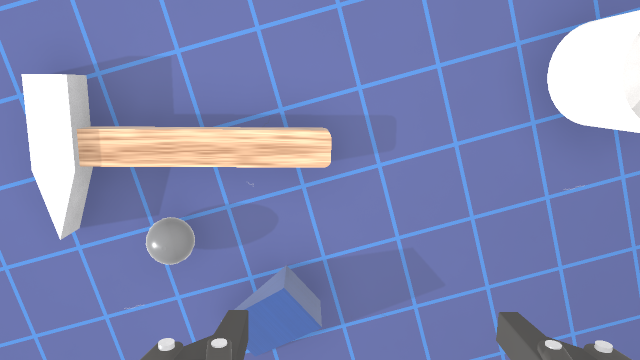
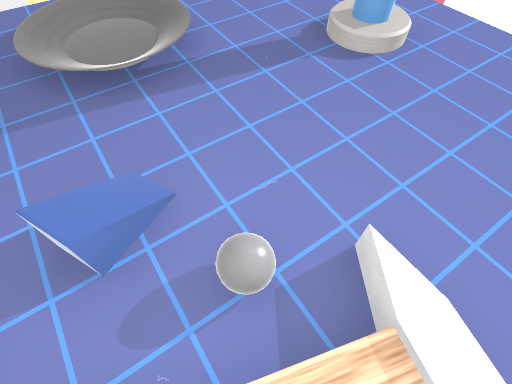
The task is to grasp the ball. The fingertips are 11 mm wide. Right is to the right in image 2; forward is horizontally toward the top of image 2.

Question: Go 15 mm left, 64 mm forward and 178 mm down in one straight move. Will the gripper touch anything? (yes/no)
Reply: yes
